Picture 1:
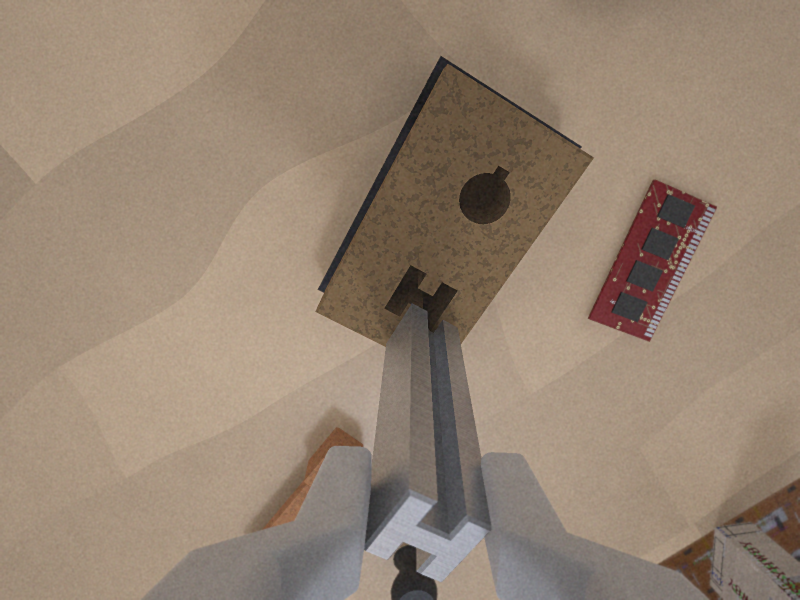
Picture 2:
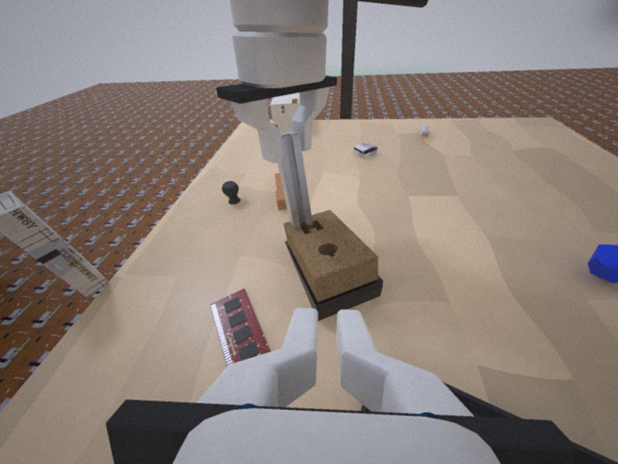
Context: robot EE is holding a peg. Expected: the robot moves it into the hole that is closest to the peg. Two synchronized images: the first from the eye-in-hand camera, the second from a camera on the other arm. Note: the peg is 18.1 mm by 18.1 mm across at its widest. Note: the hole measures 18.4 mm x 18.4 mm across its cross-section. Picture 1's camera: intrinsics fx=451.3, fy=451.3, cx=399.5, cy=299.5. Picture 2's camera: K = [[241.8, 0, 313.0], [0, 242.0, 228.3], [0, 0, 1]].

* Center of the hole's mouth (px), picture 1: [420, 299]
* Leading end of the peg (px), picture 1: [421, 334]
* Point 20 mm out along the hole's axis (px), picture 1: [421, 326]
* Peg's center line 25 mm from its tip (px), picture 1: [422, 374]
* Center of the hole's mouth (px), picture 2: [311, 226]
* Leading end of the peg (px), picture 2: [300, 222]
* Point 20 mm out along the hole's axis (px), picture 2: [308, 207]
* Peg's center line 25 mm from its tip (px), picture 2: [296, 198]
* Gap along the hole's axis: 2 mm
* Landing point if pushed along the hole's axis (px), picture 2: [301, 223]
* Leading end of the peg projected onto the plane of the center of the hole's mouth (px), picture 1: [421, 332]
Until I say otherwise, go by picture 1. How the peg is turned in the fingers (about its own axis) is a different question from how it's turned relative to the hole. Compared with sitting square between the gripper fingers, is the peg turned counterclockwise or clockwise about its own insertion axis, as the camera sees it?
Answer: Clockwise
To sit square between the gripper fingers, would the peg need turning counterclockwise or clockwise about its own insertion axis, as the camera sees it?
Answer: Counterclockwise
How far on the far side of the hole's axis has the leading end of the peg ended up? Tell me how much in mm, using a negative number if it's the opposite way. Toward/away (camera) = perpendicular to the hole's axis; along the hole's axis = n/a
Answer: 13
